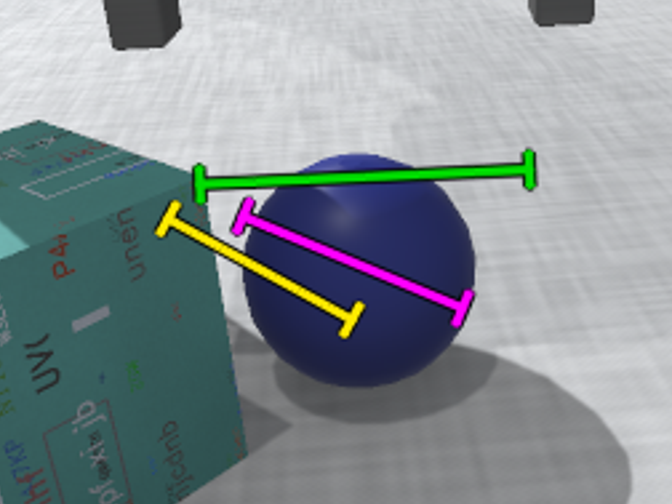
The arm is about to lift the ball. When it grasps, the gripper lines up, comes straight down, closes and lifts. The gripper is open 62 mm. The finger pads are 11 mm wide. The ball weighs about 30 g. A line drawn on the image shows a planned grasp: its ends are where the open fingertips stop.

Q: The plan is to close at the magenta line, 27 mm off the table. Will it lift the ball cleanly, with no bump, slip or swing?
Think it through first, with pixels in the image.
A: Open fingertips: (243, 216) and (462, 308)
Way in: clear.
The fingers overlap it by 19 mm from their tips.
Width at the pads: 43 mm
Once gripped, the pads press on it about 10° from head-on.
Weight: about 30 g
Center of mass: (359, 271), 4 mm horizontally from the middle of where it's gripped
The pads can hold that.
Answer: Yes
